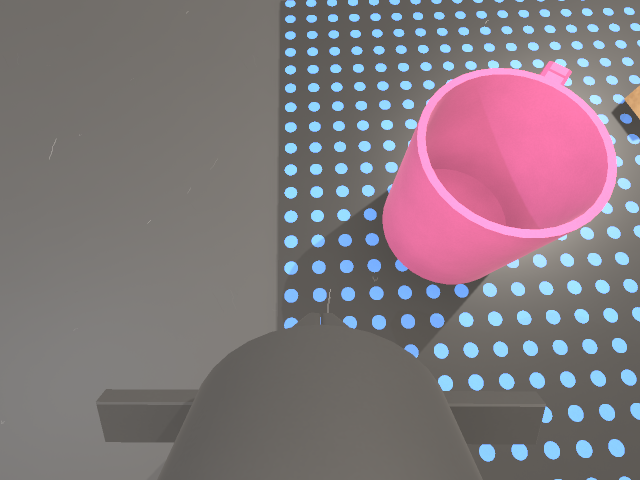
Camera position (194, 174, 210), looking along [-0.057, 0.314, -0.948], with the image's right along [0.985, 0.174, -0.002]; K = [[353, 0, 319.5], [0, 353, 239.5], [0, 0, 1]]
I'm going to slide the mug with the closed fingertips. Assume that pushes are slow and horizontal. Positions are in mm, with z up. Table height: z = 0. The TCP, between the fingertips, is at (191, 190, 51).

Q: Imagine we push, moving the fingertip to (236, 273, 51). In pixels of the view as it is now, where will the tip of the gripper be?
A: (435, 173)

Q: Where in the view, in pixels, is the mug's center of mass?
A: (472, 189)

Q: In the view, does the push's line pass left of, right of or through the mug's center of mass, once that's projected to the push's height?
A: Left of it

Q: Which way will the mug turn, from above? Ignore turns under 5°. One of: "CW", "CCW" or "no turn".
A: CW
